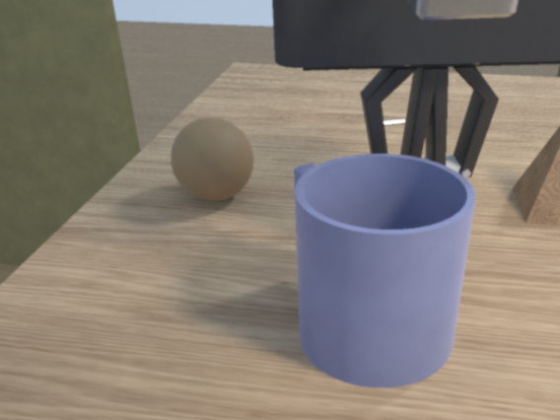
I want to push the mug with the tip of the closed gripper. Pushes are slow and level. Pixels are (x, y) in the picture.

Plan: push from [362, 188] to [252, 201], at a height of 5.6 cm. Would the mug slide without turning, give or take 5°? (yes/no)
no
